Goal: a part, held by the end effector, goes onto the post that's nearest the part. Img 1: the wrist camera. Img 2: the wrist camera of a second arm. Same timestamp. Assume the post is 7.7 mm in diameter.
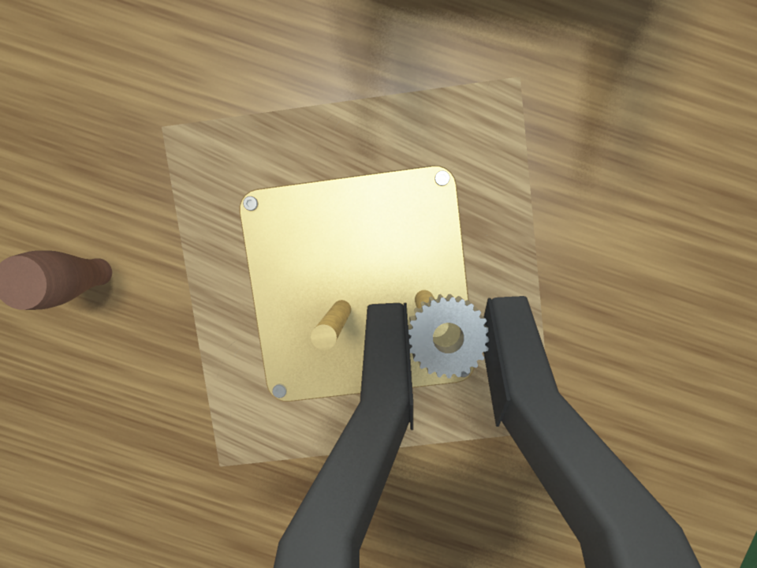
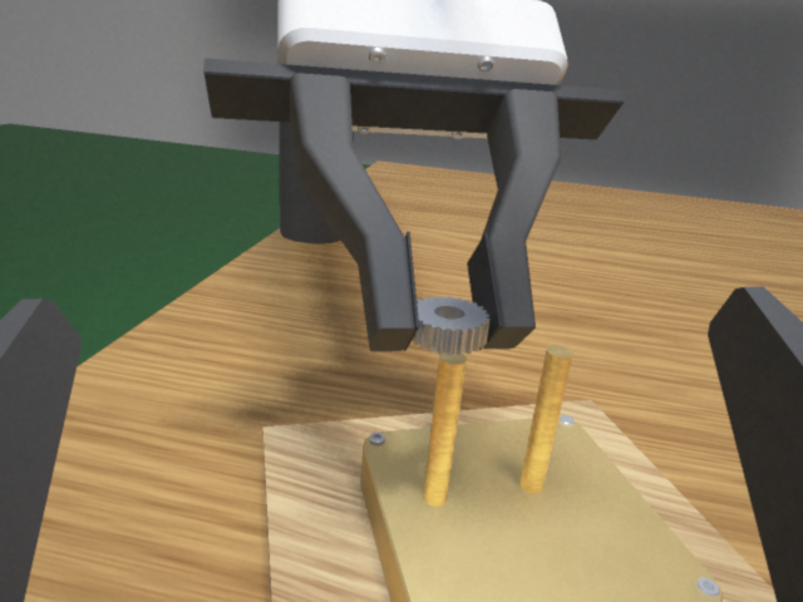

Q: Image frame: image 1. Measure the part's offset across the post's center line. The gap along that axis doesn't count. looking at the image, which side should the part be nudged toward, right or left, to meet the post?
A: left

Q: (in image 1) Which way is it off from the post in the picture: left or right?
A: Right

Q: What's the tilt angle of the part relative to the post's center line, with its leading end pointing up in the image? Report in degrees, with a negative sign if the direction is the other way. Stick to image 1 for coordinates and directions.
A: 0

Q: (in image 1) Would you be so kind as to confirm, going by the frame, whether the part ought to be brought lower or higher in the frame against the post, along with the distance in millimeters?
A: Higher, 1.1 mm

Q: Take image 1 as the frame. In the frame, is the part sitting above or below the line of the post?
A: Below
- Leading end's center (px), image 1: (445, 332)
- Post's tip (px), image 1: (435, 324)
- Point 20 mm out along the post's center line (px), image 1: (442, 339)
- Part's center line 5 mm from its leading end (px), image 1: (447, 336)
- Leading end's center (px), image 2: (446, 336)
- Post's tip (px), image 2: (452, 357)
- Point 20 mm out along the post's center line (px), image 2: (461, 292)
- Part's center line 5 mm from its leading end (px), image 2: (448, 319)
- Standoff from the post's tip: 6.2 mm
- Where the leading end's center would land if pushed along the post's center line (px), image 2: (444, 355)
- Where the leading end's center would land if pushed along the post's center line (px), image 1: (442, 327)
